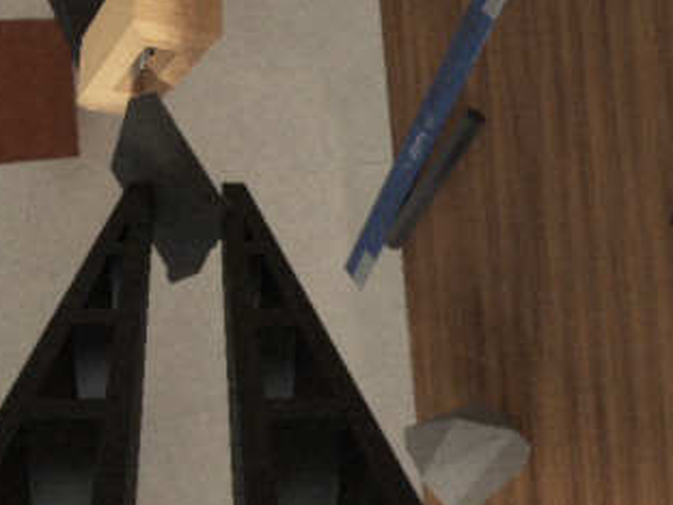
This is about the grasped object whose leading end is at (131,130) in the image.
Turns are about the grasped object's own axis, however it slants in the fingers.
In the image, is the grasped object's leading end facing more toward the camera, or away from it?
away
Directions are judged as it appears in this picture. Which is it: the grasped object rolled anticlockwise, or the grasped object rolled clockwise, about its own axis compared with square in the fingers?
clockwise
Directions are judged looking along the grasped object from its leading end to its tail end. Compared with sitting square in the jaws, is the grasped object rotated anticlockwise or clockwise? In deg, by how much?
14° anticlockwise
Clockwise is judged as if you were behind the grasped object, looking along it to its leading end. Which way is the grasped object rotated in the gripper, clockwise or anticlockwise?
clockwise
